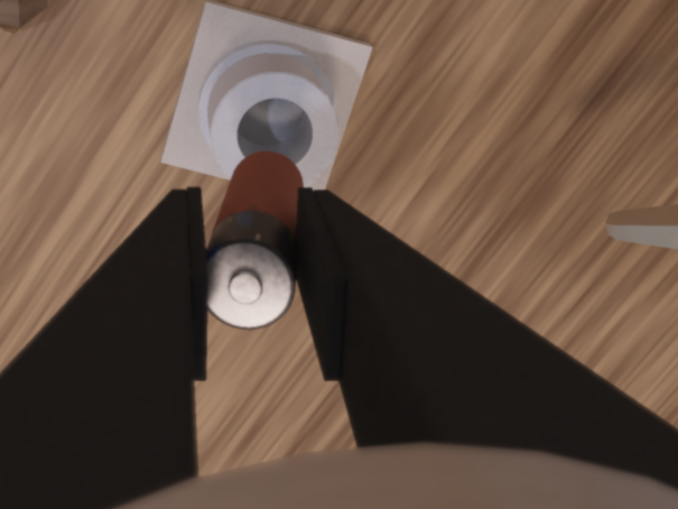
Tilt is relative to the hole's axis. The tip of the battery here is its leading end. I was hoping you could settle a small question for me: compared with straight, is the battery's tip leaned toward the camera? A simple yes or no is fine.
No
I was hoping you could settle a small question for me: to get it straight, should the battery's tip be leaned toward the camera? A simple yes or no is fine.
Yes
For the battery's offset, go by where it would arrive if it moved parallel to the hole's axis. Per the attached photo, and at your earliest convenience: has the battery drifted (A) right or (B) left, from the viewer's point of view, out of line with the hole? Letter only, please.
B
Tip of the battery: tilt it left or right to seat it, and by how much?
Left by 7.5°
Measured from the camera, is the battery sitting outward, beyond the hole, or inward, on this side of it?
Outward
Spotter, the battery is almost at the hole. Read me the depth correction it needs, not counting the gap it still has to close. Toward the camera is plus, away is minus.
+3 mm
